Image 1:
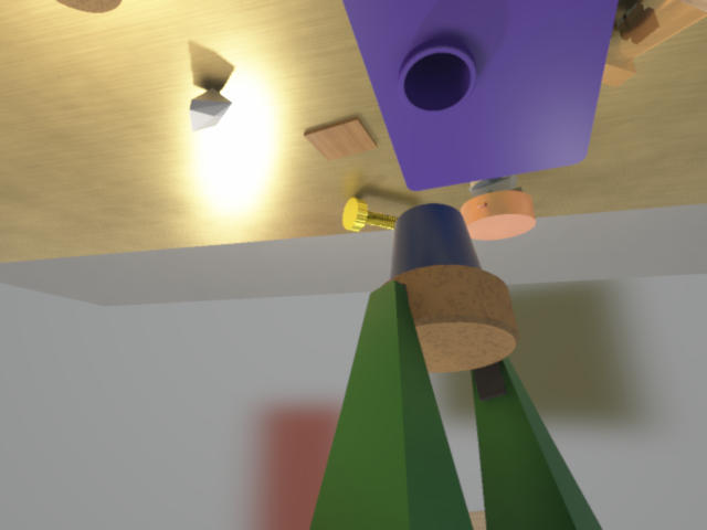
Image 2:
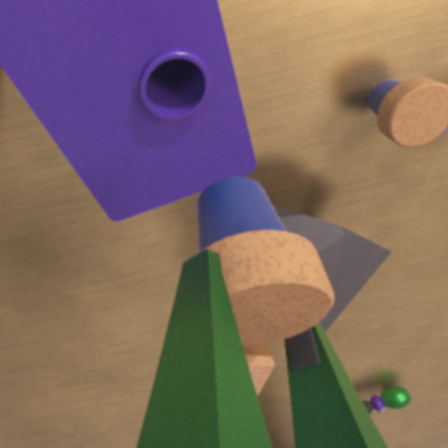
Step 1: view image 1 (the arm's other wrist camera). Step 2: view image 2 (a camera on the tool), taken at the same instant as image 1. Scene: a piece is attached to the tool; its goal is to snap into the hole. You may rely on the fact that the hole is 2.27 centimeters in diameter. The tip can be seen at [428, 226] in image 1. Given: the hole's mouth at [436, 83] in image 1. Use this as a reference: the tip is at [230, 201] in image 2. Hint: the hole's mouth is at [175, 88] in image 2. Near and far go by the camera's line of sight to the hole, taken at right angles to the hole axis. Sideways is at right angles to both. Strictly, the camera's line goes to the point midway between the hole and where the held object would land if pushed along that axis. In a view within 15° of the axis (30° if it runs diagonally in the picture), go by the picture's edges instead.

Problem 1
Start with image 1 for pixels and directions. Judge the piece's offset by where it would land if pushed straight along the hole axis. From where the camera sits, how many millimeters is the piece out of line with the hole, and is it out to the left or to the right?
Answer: 4.5 mm, to the left

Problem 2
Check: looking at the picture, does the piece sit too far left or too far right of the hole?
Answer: Too far left

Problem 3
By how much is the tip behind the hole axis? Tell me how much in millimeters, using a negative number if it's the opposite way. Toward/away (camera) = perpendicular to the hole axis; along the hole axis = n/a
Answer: -2.1

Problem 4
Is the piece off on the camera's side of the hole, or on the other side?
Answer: the camera's side

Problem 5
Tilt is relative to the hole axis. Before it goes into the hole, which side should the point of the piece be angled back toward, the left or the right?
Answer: It should be angled back toward the right.

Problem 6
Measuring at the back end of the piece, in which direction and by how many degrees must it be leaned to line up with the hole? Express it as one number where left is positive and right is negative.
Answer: +3.9°

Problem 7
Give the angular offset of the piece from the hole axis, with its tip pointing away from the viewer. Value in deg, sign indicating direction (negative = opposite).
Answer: 3.2

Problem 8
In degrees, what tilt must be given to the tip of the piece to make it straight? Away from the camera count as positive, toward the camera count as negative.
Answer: -3.2°
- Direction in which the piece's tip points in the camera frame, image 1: [0.02, -0.82, 0.57]
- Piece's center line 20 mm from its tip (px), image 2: [247, 263]
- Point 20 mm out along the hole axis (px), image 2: [185, 117]
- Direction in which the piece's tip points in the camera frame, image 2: [-0.09, -0.77, 0.64]
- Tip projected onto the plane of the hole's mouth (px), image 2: [188, 90]
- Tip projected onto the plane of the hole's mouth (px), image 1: [423, 80]

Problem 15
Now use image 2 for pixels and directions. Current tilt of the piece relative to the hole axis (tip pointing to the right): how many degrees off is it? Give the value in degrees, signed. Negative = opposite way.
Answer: 4.3

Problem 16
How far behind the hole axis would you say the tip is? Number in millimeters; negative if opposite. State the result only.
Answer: 2.7

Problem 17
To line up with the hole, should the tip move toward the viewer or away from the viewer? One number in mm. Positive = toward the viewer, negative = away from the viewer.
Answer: 2.7
